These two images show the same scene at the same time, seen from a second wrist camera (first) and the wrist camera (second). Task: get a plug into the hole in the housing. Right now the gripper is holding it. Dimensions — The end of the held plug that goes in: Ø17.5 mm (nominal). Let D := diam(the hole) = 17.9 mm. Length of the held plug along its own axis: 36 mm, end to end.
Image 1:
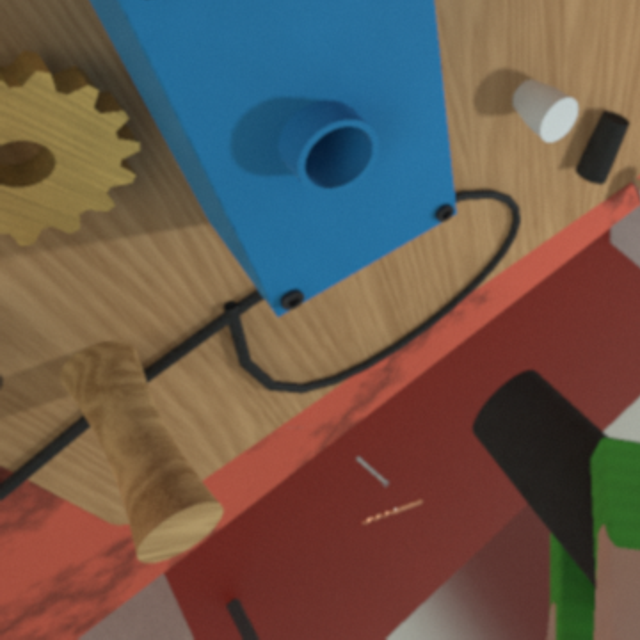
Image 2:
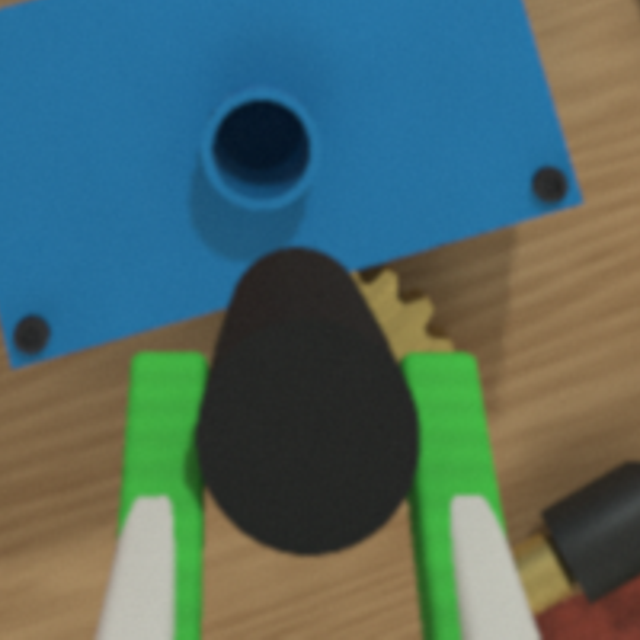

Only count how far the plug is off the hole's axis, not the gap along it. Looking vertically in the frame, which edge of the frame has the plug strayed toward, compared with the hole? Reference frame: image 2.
The bottom edge

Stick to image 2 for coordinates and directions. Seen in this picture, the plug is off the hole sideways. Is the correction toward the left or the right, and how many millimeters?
Toward the left, 3.3 mm

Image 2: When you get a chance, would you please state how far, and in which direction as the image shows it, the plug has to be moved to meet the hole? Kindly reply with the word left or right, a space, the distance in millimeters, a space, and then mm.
left 3.3 mm

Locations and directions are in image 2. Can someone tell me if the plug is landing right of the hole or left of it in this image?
It's landing right of it.
